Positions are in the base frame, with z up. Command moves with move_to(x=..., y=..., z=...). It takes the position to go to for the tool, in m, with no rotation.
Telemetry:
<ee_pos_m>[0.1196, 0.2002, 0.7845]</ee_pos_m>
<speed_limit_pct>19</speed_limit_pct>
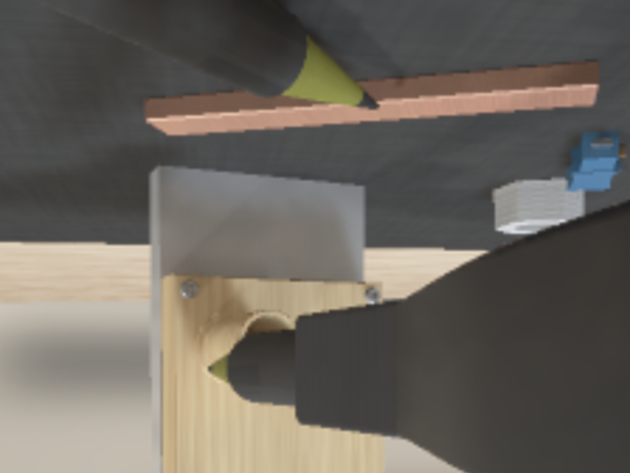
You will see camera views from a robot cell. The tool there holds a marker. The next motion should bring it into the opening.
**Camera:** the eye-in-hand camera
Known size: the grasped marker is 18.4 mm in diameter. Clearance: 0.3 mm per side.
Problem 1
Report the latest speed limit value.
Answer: 19%

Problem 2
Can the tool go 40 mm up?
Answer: move_to(x=0.1196, y=0.2002, z=0.8245)
